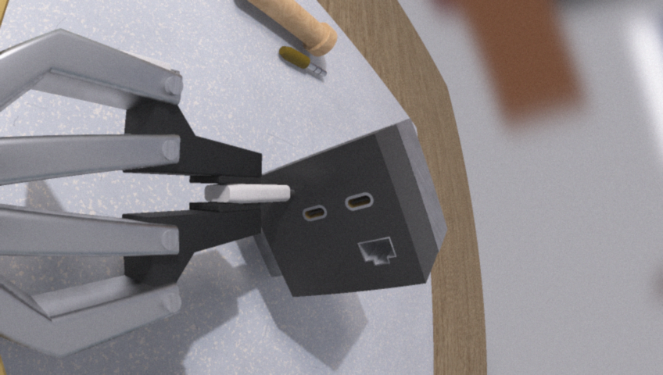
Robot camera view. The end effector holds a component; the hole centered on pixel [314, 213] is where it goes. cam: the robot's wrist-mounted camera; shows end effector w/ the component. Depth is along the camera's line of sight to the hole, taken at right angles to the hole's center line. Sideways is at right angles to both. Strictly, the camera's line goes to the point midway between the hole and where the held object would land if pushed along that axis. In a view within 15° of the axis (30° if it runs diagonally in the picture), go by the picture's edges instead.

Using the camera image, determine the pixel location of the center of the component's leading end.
[286, 192]
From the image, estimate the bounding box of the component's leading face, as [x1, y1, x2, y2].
[277, 189, 295, 196]
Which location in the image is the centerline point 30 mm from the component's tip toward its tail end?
[236, 193]
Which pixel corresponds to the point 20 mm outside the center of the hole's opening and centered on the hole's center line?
[285, 234]
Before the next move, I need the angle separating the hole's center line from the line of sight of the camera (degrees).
37 degrees
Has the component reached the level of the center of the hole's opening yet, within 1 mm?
yes
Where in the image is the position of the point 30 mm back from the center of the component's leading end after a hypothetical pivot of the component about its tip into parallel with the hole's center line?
[234, 220]
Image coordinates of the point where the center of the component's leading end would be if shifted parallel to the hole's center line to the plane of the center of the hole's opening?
[287, 192]
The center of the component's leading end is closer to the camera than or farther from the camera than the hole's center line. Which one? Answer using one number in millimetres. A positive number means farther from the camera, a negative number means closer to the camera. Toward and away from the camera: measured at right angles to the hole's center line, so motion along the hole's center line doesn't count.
6.0
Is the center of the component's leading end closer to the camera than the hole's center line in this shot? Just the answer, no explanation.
no
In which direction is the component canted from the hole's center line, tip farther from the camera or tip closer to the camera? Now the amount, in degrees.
farther, 12 degrees
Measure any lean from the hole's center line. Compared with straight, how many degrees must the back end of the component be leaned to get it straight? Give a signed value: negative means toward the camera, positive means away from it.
+12°
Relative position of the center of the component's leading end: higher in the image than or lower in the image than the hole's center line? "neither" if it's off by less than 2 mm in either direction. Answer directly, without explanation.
higher
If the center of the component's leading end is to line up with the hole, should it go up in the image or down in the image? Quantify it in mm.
down, 12.5 mm
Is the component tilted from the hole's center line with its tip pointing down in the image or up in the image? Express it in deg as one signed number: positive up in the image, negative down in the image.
-13
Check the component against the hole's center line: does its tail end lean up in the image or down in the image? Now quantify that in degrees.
up, 13 degrees
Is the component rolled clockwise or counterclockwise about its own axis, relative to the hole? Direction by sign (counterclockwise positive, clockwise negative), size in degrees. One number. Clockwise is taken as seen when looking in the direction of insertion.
-16
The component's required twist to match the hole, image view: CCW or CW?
CCW
